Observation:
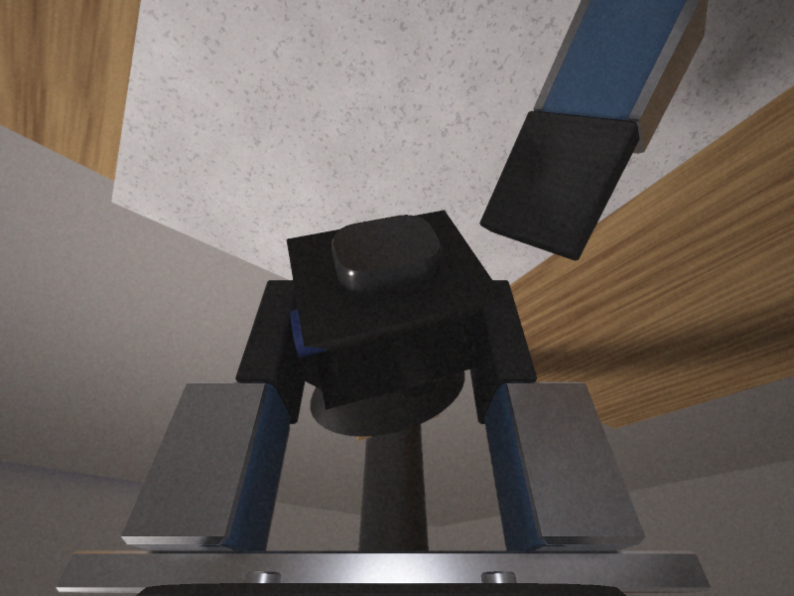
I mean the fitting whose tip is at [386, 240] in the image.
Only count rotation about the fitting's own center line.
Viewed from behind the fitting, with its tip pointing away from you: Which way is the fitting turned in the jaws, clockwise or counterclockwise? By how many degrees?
clockwise, 17.1°

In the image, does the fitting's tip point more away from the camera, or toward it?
toward

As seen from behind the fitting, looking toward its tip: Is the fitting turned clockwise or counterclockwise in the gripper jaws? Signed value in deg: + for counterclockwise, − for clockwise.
-17.1

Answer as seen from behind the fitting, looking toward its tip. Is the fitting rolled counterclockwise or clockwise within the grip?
clockwise
